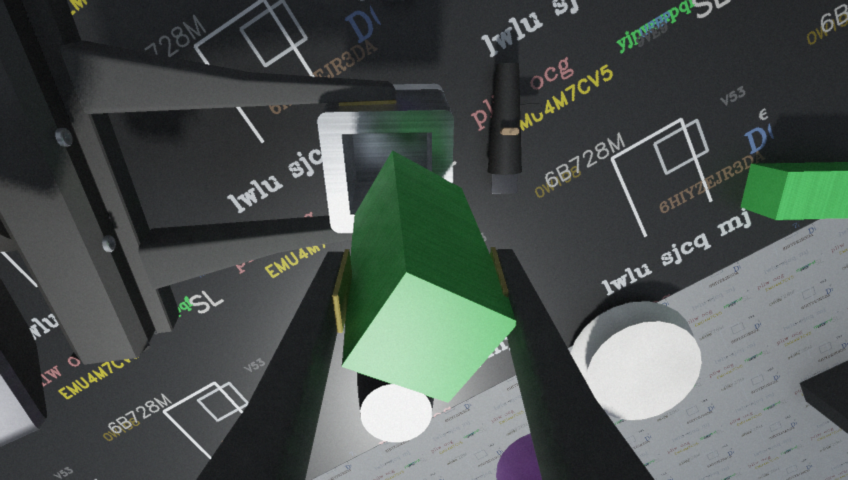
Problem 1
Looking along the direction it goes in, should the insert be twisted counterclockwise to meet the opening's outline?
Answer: Yes.

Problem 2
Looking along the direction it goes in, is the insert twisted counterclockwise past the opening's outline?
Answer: No.

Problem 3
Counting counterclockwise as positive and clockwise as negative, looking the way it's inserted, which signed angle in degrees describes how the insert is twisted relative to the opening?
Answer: -32°

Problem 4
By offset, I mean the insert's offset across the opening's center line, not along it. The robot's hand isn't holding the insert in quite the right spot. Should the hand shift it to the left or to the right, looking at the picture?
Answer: It should shift it to the left.

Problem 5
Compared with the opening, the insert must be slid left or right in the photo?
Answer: Left

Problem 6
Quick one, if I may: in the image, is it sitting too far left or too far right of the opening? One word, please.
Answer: right

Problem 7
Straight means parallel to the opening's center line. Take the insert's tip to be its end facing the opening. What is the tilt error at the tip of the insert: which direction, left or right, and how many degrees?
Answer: Left, 3°

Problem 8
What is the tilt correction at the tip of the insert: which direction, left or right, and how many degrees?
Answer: Right, 3°

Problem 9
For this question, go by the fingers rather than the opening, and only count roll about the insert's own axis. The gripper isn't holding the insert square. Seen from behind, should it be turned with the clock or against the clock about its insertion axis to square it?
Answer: It should be turned against the clock.

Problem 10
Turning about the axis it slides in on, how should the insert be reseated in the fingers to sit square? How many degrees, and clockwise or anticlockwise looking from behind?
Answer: 32 degrees anticlockwise

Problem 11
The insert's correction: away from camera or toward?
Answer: Toward the camera.

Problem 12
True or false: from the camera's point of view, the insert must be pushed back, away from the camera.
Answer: False

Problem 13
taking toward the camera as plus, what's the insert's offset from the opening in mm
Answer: -4 mm
